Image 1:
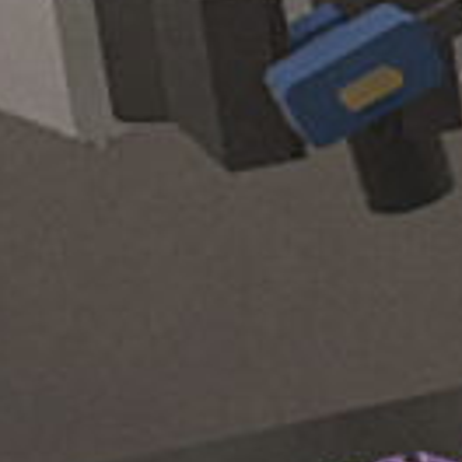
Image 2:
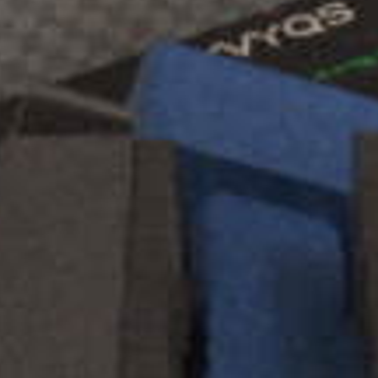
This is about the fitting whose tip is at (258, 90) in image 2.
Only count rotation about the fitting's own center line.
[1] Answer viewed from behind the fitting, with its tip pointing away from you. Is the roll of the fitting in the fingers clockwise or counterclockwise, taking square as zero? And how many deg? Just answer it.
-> Clockwise, 20°
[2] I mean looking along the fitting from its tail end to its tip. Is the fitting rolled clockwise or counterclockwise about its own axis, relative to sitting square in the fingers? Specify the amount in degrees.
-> Clockwise, 20°
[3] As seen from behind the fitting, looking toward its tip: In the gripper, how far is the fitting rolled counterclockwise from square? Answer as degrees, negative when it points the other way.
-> -20
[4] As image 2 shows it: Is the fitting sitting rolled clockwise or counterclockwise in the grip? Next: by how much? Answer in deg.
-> Clockwise, 20°
